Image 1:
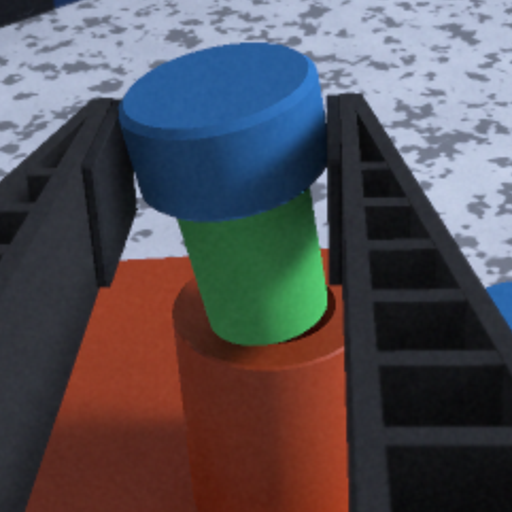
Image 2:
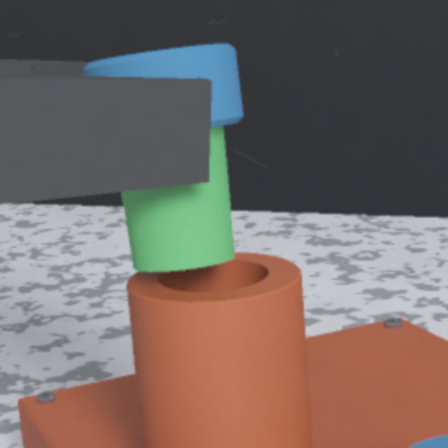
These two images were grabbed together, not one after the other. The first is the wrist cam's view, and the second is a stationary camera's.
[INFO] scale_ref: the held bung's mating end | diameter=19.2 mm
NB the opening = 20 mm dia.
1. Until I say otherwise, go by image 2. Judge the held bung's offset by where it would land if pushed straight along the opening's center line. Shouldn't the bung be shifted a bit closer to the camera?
No
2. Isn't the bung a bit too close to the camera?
Yes
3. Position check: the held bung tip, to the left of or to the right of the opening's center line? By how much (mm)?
Left, 5.0 mm
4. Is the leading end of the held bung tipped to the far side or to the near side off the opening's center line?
Near side
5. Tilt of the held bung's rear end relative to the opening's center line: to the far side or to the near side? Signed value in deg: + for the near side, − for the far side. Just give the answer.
-8
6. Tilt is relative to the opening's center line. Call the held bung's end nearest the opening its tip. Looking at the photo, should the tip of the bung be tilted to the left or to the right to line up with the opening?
To the left.
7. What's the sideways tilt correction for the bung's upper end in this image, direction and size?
Right, 2°
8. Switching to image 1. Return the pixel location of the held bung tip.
[268, 307]
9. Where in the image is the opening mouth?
[271, 304]
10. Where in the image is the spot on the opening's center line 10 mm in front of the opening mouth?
[269, 251]
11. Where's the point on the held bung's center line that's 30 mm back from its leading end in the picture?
[226, 130]
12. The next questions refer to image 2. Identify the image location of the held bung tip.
[183, 262]
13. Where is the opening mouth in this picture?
[213, 275]
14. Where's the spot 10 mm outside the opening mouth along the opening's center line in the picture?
[208, 221]
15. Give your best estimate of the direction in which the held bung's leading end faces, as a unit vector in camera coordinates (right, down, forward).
[0.13, 0.99, 0.09]
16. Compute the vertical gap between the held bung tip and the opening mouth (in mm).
3.2 mm
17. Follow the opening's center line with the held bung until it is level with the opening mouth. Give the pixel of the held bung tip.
[185, 279]
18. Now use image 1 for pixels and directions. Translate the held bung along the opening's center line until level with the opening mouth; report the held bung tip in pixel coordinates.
[269, 324]
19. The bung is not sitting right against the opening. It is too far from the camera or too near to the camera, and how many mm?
Too near to the camera, by 5.1 mm.
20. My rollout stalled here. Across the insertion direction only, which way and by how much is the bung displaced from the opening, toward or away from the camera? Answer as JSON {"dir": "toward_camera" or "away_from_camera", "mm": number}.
{"dir": "toward_camera", "mm": 5.1}
